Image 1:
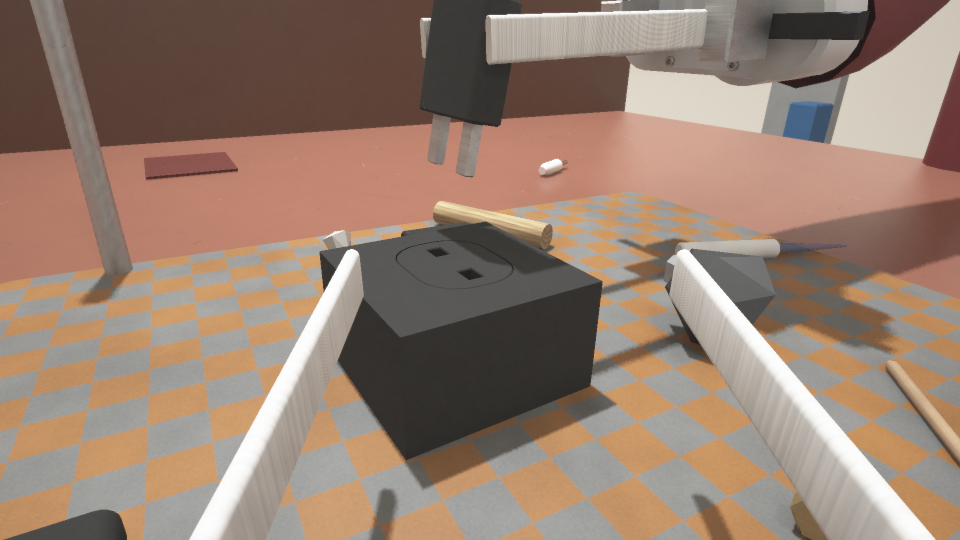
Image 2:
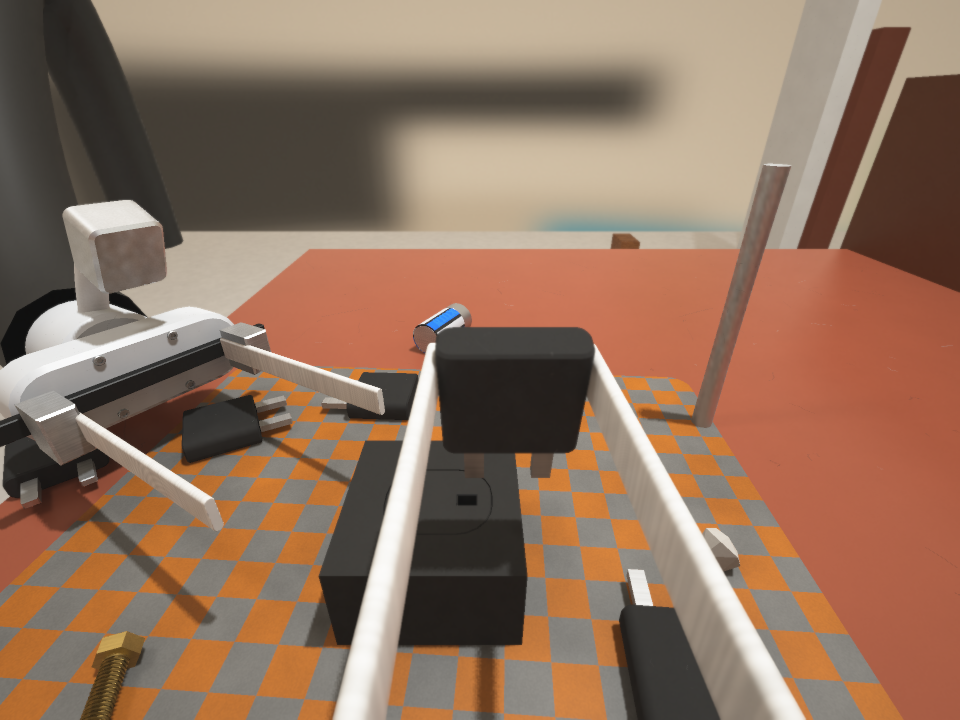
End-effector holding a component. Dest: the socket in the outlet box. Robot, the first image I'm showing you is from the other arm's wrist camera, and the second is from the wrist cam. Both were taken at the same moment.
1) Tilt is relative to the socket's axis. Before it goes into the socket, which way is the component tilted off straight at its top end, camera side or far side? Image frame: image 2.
Camera side

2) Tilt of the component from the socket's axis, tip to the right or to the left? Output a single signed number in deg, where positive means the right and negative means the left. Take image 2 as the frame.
1

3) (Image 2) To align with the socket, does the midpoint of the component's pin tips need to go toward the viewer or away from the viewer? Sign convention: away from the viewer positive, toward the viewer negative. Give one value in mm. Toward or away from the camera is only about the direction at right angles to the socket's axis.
13.1
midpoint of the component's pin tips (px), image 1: [449, 169]
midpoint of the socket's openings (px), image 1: [453, 262]
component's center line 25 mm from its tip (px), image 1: [460, 97]
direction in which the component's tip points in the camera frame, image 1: [-0.17, 0.94, 0.30]
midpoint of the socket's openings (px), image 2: [438, 499]
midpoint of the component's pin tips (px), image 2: [507, 473]
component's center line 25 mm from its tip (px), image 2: [509, 423]
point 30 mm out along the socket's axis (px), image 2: [434, 438]
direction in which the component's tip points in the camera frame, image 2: [0.00, 0.77, 0.64]
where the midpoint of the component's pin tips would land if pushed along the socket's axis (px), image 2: [505, 525]
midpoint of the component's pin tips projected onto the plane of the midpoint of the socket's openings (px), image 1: [449, 234]

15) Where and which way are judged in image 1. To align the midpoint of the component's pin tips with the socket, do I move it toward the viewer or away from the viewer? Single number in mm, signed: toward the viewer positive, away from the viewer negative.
28.0

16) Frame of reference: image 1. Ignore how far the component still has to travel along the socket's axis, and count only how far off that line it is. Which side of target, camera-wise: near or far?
Far.
